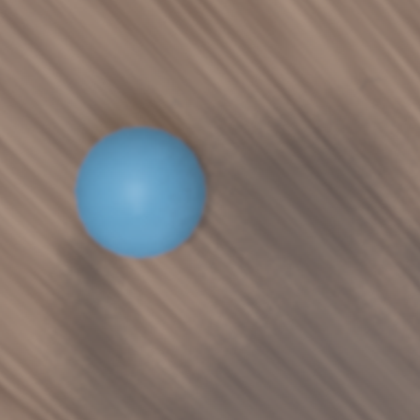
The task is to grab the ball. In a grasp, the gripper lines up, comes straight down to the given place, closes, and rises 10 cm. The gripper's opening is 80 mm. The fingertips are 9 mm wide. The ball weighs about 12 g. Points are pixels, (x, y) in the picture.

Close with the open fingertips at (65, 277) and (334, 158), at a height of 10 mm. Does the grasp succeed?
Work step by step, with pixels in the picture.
Way in: clear.
The fingers overlap it by 18 mm from their tips.
They only catch its edge, so the first finger pushes it aside.
Answer: No
